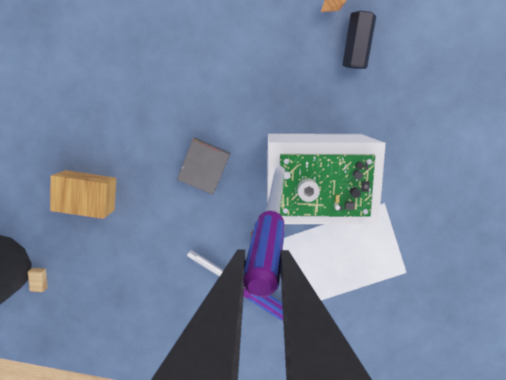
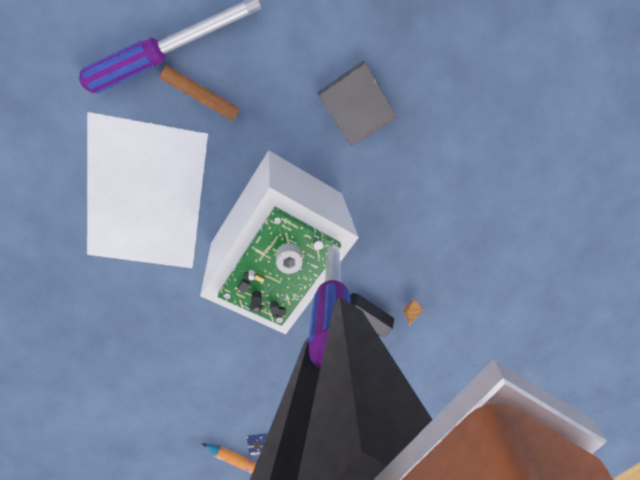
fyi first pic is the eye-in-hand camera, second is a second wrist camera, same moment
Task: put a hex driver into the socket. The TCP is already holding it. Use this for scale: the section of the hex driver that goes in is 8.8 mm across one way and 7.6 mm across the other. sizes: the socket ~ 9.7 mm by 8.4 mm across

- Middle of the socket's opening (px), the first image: (308, 191)
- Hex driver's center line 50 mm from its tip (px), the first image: (274, 200)
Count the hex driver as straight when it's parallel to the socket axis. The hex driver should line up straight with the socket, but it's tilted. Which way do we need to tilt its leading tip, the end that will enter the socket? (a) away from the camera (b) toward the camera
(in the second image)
b
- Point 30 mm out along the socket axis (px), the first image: (313, 201)
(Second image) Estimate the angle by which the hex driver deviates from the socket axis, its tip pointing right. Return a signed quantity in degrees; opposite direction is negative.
6
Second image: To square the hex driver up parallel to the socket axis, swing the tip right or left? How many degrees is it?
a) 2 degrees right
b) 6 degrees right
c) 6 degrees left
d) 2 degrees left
c
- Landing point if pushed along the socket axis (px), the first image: (279, 169)
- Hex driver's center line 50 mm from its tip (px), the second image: (332, 276)
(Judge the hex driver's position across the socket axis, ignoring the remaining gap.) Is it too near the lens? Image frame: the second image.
Yes
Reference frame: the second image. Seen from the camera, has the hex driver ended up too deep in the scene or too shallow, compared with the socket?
Too shallow
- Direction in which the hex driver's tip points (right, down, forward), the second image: [0.03, -0.26, 0.96]
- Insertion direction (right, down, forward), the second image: [-0.10, -0.46, 0.88]
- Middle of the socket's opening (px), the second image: (289, 262)
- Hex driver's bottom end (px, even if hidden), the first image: (279, 170)
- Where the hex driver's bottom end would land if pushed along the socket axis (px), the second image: (332, 247)
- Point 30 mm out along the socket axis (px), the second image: (291, 287)
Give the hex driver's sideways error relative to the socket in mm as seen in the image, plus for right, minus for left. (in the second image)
+30 mm
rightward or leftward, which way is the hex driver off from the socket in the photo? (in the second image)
rightward
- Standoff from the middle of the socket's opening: 5 mm
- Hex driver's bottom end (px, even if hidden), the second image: (333, 250)
